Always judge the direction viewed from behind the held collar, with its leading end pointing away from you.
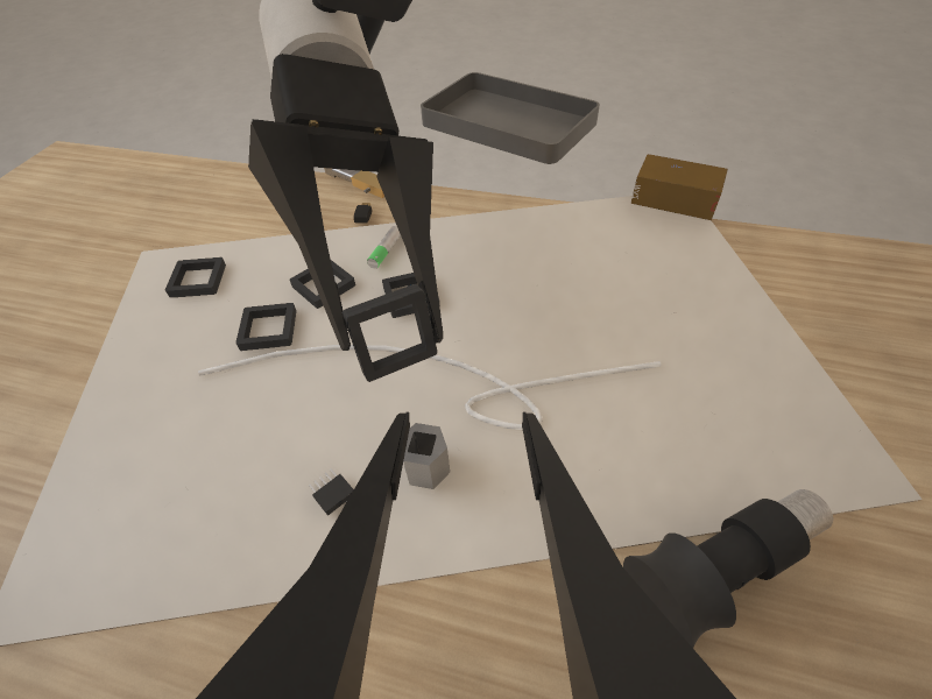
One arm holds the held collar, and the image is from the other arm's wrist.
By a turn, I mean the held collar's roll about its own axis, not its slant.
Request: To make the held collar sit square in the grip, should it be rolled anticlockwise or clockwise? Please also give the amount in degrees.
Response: anticlockwise, 20°

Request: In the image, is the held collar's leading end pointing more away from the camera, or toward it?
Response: toward
